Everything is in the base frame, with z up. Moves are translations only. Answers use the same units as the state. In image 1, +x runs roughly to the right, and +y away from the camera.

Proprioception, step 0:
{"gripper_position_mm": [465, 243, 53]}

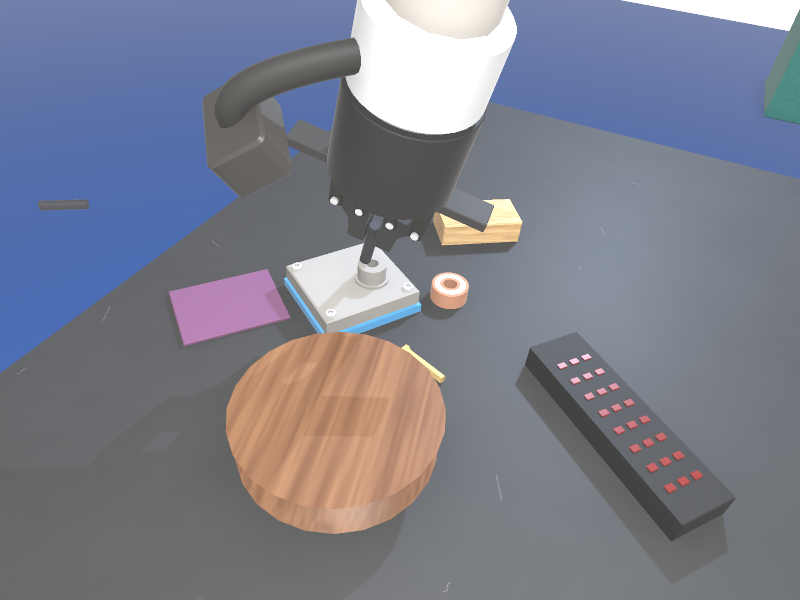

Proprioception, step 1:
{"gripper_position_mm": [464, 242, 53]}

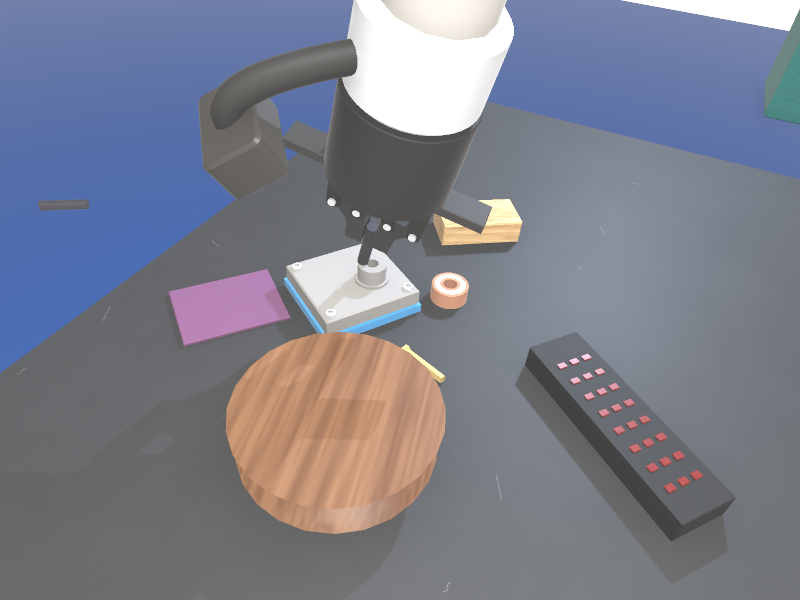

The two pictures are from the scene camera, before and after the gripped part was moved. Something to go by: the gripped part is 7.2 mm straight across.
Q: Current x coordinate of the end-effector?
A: 464

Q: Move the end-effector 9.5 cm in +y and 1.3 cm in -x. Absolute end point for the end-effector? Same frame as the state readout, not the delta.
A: [451, 337, 53]

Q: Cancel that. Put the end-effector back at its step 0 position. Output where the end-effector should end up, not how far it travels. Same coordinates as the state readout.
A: [465, 243, 53]
